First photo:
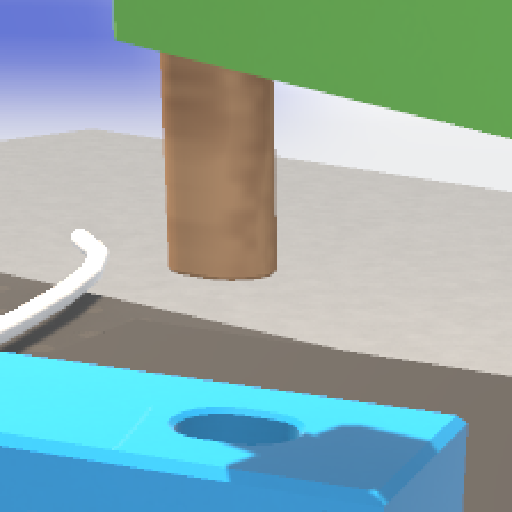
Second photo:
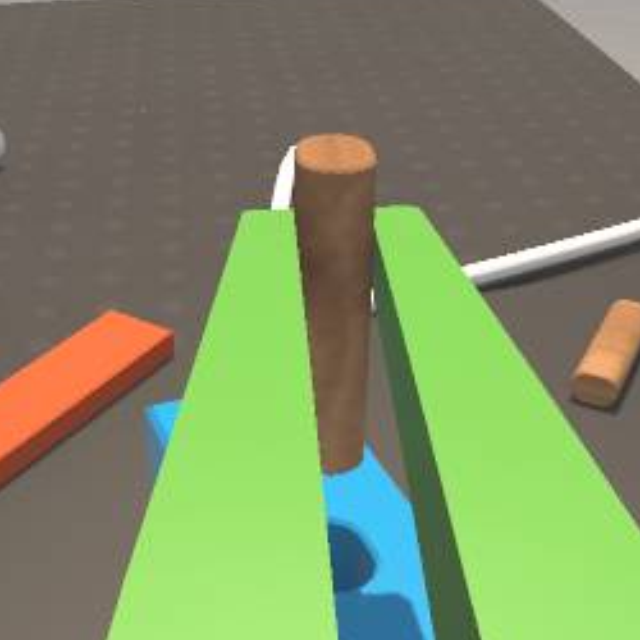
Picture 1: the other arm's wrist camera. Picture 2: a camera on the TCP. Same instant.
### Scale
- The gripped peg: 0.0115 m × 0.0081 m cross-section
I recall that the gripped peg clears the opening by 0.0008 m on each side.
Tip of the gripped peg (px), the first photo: (222, 271)
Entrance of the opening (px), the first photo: (237, 425)
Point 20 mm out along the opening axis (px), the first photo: (237, 227)
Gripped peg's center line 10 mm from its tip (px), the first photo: (219, 167)
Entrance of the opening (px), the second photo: (331, 553)
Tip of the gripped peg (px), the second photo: (327, 448)
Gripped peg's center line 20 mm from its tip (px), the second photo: (332, 296)
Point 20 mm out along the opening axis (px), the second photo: (334, 425)
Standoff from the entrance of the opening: 15.6 mm
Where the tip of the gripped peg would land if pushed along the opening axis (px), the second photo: (325, 546)
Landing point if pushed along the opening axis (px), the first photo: (222, 423)
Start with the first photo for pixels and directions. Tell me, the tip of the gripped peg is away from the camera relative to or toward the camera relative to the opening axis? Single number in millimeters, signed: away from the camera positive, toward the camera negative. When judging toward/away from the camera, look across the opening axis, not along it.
0.5
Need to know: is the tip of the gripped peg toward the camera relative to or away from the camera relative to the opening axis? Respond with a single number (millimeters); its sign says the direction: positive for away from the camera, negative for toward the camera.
0.5
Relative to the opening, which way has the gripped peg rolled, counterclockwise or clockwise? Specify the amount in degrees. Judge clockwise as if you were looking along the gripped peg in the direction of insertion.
Clockwise, 19°
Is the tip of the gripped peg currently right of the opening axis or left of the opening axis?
Left
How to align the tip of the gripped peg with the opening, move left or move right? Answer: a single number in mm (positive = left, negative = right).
-1.5
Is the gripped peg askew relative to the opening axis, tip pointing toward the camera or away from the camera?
Toward
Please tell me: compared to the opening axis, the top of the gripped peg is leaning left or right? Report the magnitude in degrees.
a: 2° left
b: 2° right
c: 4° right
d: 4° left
a
